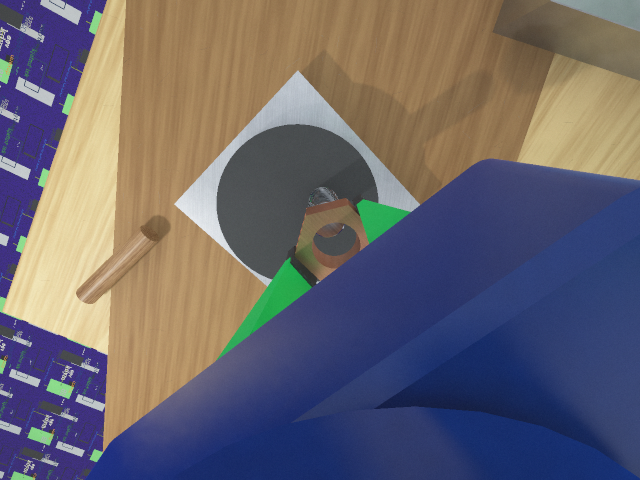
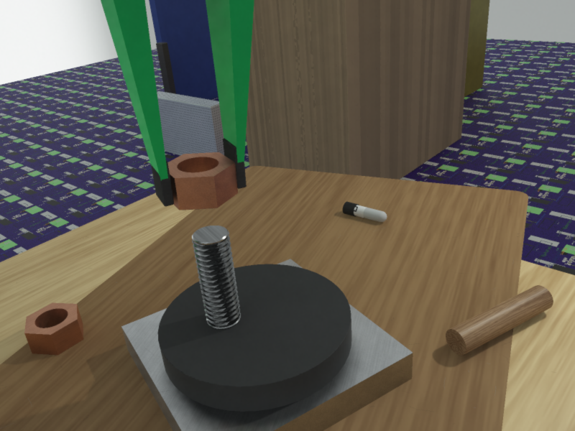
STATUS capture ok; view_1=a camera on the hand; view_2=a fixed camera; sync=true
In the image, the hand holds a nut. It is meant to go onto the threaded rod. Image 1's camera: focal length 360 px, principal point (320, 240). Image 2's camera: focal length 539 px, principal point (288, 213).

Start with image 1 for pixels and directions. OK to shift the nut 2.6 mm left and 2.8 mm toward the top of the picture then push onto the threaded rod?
No. Tilt the nut's rear end 2 deg right, pivoting on its leading end. Then make that move, and guide it straight on.
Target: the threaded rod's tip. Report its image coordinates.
(327, 220)
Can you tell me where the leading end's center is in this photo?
(334, 235)
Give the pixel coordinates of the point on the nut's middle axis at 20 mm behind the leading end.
(336, 245)
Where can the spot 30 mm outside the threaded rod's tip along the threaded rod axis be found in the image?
(330, 232)
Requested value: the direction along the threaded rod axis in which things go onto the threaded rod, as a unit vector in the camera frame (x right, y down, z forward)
[-0.04, -0.28, 0.96]
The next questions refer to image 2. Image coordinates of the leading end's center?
(201, 195)
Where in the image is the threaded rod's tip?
(210, 233)
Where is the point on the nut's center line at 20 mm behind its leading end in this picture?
(198, 165)
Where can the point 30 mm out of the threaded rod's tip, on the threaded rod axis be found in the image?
(203, 190)
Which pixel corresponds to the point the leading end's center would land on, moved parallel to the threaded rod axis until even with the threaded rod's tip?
(207, 231)
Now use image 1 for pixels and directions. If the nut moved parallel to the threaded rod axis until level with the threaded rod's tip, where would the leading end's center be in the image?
(331, 224)
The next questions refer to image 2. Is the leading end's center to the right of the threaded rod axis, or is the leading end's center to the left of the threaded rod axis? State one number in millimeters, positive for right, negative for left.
-1.2
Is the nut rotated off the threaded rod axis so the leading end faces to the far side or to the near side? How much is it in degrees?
far side, 1 deg
